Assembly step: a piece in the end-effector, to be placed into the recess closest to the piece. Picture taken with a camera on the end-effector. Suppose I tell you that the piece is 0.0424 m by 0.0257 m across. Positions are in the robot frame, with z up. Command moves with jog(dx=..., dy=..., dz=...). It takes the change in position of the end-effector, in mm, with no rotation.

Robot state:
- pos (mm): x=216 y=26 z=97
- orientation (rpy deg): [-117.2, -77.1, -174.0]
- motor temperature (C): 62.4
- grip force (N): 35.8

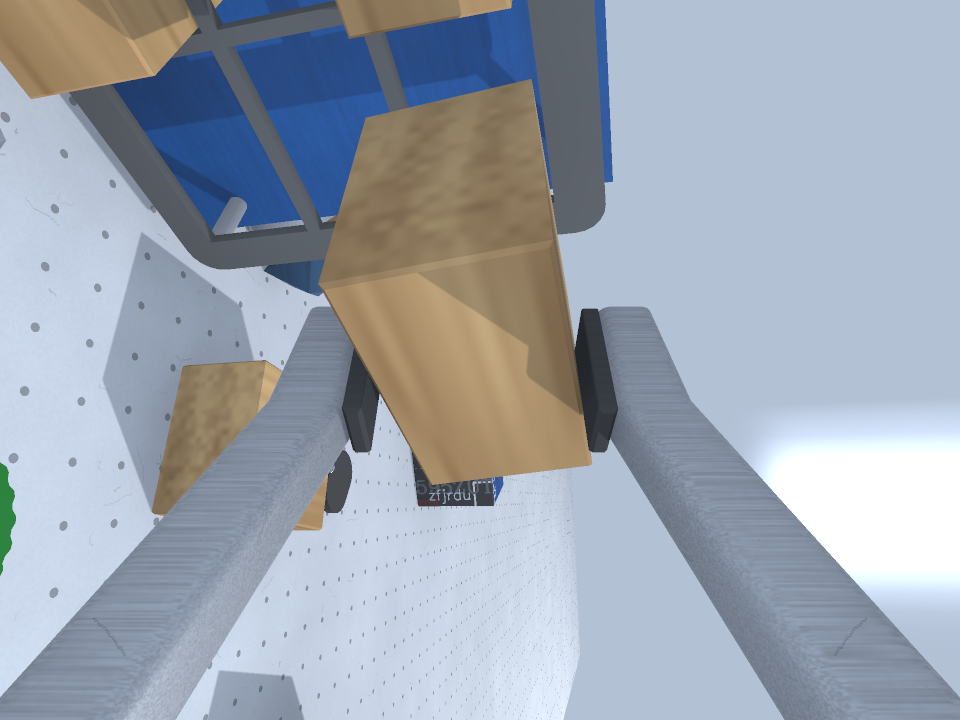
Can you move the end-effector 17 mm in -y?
jog(dx=0, dy=-17, dz=0)
